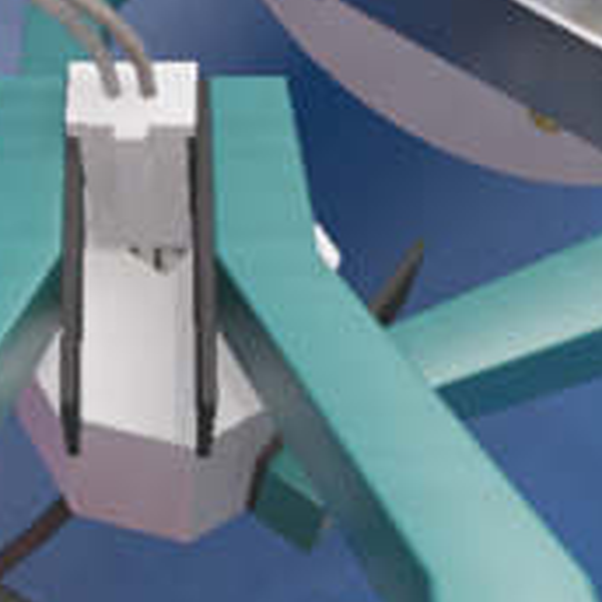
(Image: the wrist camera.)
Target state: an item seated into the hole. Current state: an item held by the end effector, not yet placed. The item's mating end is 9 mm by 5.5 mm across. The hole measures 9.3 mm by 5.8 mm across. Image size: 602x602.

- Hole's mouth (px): (145, 228)
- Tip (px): (145, 222)
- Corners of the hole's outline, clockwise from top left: (125, 181), (202, 232), (167, 277), (88, 224)
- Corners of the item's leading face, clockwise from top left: (99, 196), (192, 197), (191, 248), (96, 247)
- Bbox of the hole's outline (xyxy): [88, 181, 202, 277]
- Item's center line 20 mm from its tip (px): (133, 109)
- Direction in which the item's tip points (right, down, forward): [0.07, 0.54, 0.84]
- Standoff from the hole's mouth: 1.5 mm
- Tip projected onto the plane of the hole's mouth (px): (145, 229)
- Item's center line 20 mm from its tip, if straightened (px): (143, 116)
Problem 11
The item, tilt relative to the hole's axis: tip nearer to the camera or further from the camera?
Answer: Nearer
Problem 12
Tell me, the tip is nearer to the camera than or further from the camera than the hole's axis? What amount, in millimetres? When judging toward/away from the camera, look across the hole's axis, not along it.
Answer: Nearer, 0.1 mm
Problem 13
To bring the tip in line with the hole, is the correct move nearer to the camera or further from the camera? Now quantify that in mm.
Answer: Further, 0.1 mm
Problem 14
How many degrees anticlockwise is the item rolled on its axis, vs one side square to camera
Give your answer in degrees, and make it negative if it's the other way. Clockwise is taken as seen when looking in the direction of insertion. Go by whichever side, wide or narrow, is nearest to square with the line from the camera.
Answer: -8
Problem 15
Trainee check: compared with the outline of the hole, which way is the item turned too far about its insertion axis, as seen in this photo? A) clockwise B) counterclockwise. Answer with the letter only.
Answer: B
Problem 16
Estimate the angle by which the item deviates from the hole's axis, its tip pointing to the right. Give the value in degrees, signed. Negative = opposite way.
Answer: 3
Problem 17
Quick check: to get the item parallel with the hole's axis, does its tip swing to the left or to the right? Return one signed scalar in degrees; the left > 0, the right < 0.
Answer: 3
